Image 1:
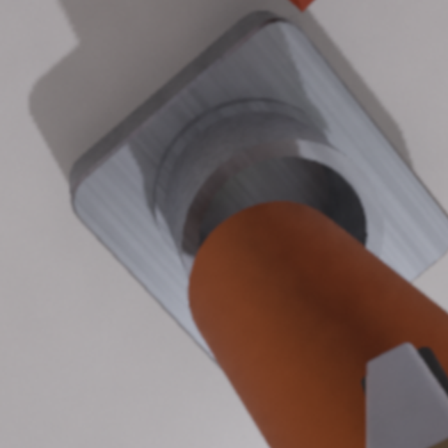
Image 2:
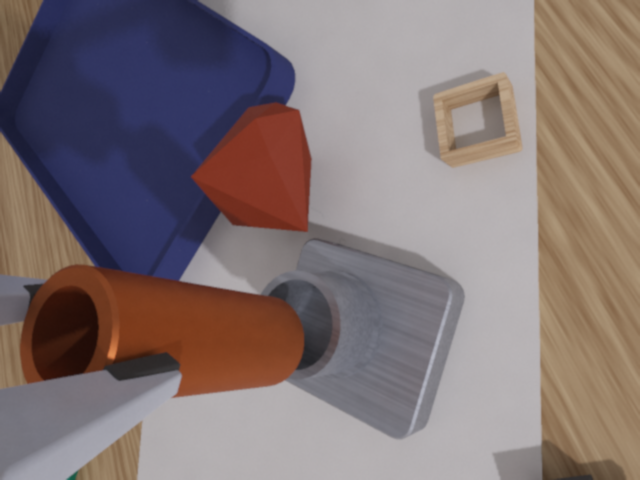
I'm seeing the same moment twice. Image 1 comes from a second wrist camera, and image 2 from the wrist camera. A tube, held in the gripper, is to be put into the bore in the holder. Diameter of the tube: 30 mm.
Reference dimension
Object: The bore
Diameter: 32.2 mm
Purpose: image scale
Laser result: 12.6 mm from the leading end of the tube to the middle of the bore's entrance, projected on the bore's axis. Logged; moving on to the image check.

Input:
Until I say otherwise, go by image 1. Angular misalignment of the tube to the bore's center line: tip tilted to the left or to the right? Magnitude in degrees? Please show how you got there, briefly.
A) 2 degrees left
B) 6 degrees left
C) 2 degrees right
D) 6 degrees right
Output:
Tip at (271, 283)
30 mm back along its center line: (344, 366)
If it were straight, that would be at (322, 367)
The difference has a component of 22.6 px to the right
At about 6.91 px/mm, that's 22.6 / 6.91 = 3.3 mm
Its rear end leans asin(3.3 / 30) = 6° that way, so its tip points to the left
Answer: B
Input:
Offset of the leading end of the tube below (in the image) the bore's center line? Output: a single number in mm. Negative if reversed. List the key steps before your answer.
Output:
Tip at (271, 283), bore at (284, 240)
Gap along the axis ≈ 12.6 mm
Pushed straight in, it lands at (255, 257)
Its miss has a component of 16.1 px toward the bottom of the picture
Scale that way ≈ 5.07 px/mm
Offset = 16.1 / 5.07 = 3.2 mm
Answer: +3.2
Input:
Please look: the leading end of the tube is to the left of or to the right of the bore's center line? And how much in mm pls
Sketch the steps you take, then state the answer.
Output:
Tip at (271, 283), bore at (284, 240)
Gap along the axis ≈ 12.6 mm
Pushed straight in, it lands at (255, 257)
Its miss has a component of 28.2 px to the left
Scale that way ≈ 5.27 px/mm
Offset = 28.2 / 5.27 = 5.4 mm
Answer: Left, 5.4 mm
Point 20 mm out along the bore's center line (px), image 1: (314, 281)
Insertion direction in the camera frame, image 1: [-0.13, -0.25, 0.96]
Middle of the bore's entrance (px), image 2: (294, 324)
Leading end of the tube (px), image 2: (265, 340)
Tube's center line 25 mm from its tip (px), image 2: (219, 339)
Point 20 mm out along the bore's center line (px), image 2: (258, 324)
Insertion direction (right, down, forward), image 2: [0.54, 0.14, 0.83]
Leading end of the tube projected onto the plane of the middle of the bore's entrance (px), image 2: (287, 339)
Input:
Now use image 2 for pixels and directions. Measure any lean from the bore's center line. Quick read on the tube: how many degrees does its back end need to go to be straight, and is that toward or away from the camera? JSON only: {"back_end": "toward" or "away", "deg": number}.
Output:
{"back_end": "away", "deg": 6}
